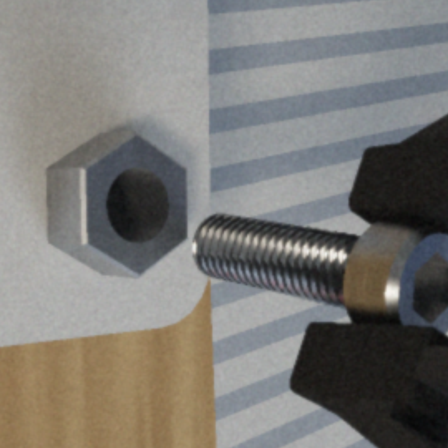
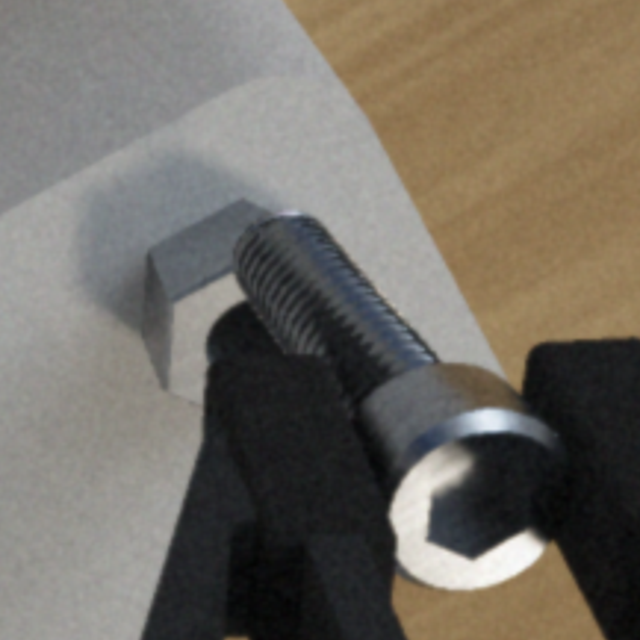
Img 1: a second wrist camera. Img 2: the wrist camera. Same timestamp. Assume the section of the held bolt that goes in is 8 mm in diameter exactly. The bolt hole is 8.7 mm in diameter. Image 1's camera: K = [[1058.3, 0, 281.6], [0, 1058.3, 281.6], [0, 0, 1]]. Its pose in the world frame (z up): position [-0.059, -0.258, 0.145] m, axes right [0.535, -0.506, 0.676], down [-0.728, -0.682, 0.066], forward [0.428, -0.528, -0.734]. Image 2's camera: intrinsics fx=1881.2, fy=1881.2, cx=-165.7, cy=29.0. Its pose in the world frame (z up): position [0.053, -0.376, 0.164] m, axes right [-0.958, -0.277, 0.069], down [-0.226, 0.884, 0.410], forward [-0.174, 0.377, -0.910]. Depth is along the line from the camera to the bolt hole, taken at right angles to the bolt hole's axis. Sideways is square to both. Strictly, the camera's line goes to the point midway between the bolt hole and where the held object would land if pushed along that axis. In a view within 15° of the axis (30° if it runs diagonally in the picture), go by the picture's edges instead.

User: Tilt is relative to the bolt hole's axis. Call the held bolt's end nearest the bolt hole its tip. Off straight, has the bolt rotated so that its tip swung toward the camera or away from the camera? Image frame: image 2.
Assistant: Away from the camera
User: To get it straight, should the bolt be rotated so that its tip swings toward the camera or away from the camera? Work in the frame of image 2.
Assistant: Toward the camera
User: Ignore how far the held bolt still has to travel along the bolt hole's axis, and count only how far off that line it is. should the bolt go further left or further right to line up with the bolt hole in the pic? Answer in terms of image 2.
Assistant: further left
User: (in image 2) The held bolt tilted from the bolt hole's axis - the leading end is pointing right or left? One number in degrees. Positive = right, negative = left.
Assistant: -5.1
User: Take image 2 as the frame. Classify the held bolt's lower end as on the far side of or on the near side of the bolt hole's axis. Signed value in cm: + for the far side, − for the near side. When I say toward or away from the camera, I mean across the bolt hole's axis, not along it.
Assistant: -0.89
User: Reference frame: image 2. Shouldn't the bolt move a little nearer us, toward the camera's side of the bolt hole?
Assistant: No
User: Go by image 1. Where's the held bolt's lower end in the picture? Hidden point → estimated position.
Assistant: (215, 245)
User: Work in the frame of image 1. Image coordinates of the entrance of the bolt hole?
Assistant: (138, 205)
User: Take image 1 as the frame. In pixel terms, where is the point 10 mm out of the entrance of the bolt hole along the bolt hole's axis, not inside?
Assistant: (191, 206)
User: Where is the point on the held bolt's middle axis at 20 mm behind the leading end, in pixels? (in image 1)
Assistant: (339, 269)
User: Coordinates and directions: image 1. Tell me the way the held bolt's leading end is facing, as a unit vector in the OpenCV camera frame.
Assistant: [-0.69, -0.15, 0.70]
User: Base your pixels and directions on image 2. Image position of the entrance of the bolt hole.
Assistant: (260, 342)
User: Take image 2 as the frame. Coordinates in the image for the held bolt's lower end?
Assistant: (281, 255)
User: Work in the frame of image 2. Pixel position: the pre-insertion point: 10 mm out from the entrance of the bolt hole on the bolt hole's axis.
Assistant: (297, 419)
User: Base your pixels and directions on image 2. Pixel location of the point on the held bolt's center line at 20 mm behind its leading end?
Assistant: (390, 396)
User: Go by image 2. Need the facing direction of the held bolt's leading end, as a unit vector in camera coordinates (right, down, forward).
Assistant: [-0.13, -0.34, 0.93]
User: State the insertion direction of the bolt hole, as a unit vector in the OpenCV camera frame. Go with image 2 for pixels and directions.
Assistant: [-0.07, -0.41, 0.91]
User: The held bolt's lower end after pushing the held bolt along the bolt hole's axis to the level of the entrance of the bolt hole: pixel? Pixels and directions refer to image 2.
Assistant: (268, 232)
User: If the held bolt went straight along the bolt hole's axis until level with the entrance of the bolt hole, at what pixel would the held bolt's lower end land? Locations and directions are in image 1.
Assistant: (198, 244)
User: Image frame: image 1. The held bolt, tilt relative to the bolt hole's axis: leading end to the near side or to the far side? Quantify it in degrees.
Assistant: 1.9° to the near side
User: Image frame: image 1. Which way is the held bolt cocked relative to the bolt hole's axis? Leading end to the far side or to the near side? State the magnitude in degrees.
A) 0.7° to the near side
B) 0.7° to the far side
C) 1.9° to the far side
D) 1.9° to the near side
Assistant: D
